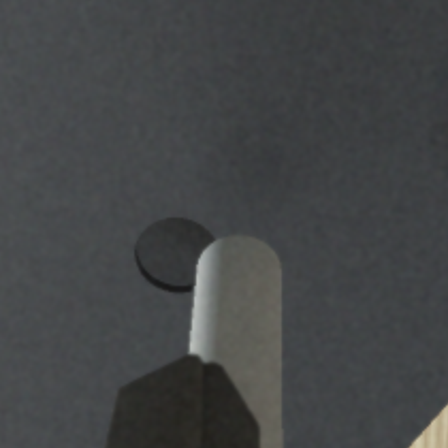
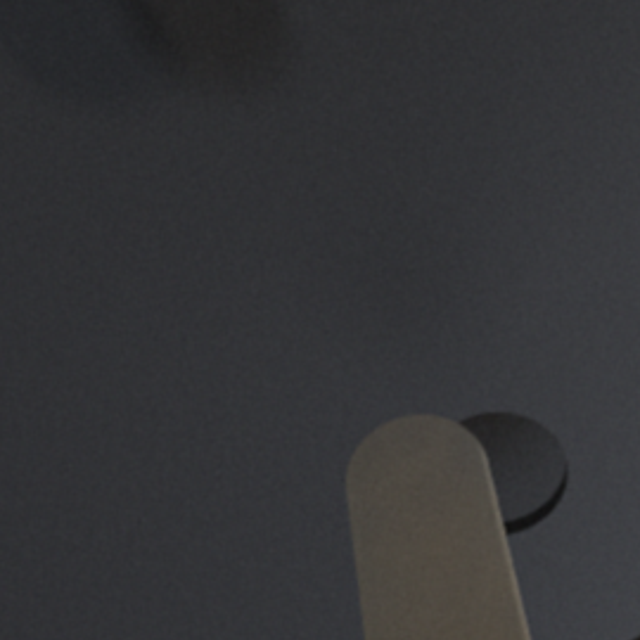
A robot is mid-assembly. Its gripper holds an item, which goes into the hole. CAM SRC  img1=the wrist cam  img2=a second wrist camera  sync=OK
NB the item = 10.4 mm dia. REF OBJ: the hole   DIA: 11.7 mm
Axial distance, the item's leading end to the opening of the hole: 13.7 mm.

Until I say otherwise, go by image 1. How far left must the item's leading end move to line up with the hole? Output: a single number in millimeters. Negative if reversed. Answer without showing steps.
8
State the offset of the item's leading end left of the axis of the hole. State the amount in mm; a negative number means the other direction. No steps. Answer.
-8
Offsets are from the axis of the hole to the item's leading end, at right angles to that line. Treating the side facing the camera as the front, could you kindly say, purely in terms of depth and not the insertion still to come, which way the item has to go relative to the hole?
Toward the back
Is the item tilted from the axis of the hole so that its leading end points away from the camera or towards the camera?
towards
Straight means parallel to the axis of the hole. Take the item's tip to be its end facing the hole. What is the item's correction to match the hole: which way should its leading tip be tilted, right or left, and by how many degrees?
Right, 3 degrees
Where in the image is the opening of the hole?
(177, 255)
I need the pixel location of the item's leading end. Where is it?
(239, 270)
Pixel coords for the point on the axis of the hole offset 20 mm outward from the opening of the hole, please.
(159, 338)
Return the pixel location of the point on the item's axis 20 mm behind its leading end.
(234, 375)
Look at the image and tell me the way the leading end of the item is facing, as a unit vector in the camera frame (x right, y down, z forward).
[0.01, -0.40, 0.92]
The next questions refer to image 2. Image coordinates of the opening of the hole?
(495, 474)
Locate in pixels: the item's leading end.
(417, 478)
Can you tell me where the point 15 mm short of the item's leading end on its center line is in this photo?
(439, 597)
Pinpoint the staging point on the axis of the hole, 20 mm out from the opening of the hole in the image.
(511, 633)
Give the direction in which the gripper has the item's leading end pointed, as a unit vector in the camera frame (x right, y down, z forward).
[-0.14, -0.32, 0.94]
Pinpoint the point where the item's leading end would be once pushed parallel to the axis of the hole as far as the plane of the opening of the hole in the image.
(413, 379)
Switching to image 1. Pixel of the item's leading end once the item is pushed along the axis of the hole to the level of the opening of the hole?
(246, 218)
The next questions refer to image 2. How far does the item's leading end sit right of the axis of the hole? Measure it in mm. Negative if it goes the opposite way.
-6
